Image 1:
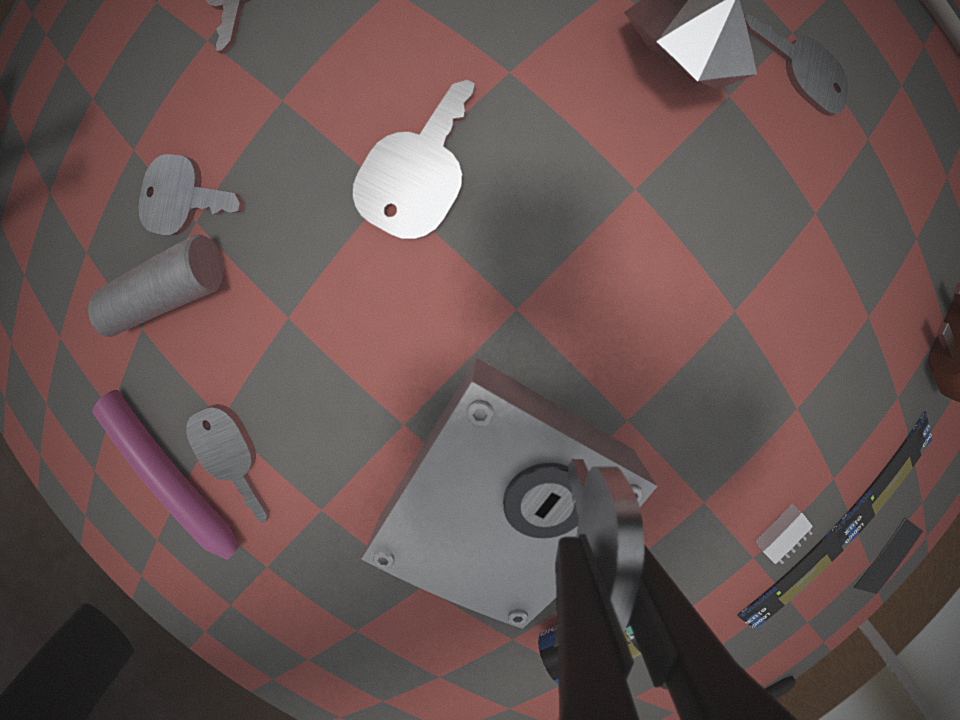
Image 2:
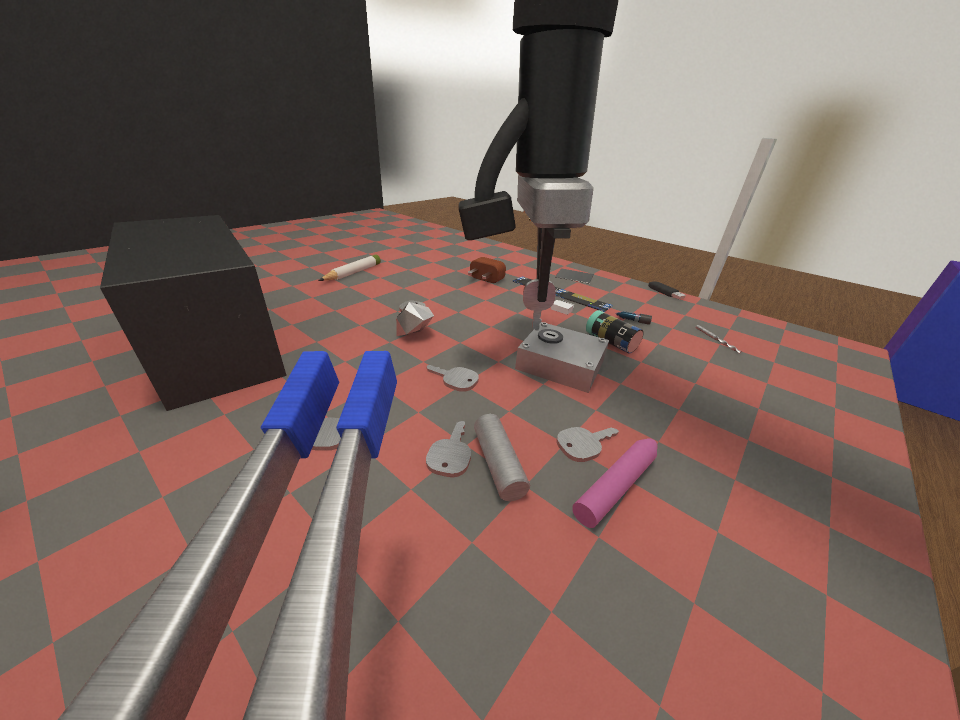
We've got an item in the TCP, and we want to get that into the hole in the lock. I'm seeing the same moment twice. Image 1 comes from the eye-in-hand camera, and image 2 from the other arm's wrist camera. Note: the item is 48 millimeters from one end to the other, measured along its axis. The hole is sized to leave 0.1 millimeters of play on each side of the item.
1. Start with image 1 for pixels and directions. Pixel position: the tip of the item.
(573, 468)
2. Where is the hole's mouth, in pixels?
(547, 505)
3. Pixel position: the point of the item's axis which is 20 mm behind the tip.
(588, 510)
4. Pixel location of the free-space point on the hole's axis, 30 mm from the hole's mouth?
(562, 588)
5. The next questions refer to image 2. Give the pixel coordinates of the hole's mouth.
(550, 334)
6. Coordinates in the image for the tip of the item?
(536, 329)
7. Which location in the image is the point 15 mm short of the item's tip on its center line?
(537, 315)
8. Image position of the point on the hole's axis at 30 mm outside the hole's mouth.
(556, 304)
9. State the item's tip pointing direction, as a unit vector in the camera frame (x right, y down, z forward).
[0.03, 0.83, 0.56]
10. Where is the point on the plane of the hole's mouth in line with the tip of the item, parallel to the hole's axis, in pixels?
(536, 331)
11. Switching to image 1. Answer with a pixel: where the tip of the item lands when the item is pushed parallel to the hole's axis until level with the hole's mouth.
(572, 464)
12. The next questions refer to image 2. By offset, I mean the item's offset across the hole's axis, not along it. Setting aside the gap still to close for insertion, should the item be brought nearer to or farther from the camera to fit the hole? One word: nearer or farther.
nearer
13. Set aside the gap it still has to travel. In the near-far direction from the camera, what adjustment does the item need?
Move it nearer the camera.
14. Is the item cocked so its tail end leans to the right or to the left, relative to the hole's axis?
Left
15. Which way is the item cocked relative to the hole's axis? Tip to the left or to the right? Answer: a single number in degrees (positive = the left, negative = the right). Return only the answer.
-4.1
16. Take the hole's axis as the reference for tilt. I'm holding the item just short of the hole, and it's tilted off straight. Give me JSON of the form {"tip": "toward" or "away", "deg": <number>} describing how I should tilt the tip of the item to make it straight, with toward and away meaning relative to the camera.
{"tip": "toward", "deg": 2.3}
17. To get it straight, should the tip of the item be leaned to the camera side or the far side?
Lean it 2.3° to the camera side.
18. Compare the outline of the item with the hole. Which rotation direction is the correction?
Clockwise
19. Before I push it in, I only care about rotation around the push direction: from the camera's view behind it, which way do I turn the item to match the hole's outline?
Clockwise
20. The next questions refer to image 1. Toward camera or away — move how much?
10.2 mm away from the camera.
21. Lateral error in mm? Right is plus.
8.6 mm
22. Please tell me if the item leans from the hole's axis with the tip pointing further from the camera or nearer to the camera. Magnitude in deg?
4.7 degrees further
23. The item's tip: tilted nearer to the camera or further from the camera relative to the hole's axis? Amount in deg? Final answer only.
4.7 degrees further
